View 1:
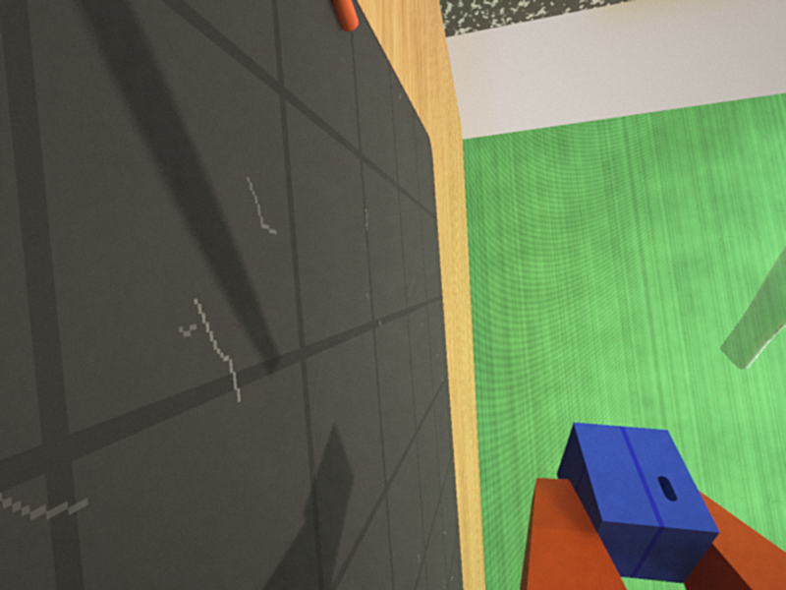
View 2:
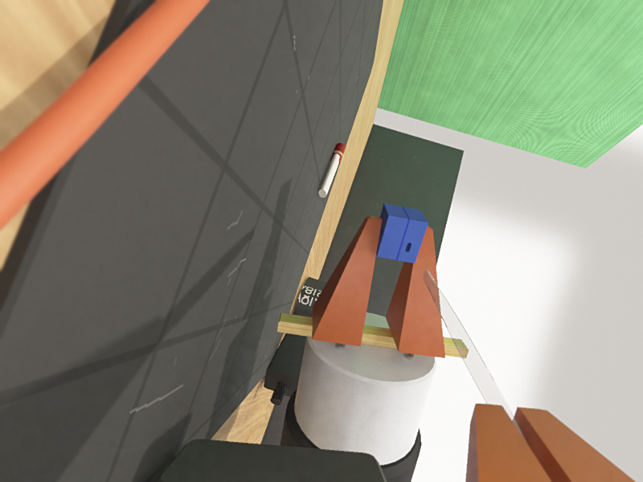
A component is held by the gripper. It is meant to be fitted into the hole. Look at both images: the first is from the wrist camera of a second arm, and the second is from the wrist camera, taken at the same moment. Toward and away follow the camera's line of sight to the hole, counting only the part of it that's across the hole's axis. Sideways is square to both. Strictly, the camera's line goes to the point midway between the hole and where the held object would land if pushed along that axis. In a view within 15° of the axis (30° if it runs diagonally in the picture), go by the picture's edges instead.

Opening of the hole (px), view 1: (667, 488)
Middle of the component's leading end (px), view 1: (733, 357)
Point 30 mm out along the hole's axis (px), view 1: (744, 350)
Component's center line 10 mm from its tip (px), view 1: (776, 301)
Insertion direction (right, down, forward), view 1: [-0.01, 0.84, 0.55]
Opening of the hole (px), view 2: (408, 247)
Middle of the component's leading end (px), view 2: (425, 275)
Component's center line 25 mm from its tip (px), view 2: (450, 319)
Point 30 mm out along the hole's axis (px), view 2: (424, 282)
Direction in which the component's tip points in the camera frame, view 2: [-0.07, -0.48, 0.87]
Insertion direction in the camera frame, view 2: [0.01, -0.42, 0.91]
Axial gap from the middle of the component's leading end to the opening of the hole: 27.1 mm
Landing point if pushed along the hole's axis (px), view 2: (411, 244)
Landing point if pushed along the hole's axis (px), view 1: (667, 479)
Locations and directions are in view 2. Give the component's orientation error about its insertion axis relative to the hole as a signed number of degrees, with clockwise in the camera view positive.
-9°
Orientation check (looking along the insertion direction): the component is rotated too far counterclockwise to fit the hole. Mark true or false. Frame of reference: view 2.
True
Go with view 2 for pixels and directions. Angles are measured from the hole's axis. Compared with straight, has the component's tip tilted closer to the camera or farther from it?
Closer to the camera.
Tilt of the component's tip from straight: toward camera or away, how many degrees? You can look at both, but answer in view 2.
Toward, 6°
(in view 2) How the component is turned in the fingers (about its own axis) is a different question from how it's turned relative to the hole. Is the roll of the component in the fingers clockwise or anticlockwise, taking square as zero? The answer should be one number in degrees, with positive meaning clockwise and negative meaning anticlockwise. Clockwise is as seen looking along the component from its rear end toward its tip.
0
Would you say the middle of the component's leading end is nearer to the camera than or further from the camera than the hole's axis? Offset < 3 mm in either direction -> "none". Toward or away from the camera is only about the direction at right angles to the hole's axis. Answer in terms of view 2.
none
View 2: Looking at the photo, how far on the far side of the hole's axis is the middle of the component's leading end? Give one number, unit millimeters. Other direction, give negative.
-1.0
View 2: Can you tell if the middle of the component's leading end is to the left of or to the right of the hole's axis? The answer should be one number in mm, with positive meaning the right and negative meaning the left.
1.7
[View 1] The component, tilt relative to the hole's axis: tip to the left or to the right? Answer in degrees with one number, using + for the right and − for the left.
-6
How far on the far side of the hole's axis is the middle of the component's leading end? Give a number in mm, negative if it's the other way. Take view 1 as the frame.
1.8
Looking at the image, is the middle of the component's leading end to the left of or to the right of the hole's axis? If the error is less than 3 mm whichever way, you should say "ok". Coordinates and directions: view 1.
ok
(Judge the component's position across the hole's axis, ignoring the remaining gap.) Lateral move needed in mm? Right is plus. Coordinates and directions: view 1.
0.6 mm
